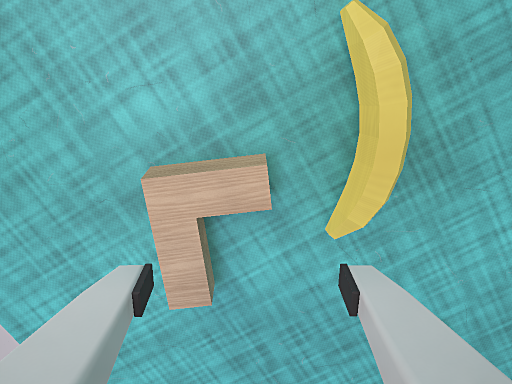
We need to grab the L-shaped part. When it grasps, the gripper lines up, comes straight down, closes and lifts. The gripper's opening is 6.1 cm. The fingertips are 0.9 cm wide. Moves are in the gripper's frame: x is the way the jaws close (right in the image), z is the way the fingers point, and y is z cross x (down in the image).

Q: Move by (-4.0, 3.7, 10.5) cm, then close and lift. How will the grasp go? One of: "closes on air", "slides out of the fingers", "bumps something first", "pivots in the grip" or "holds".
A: closes on air
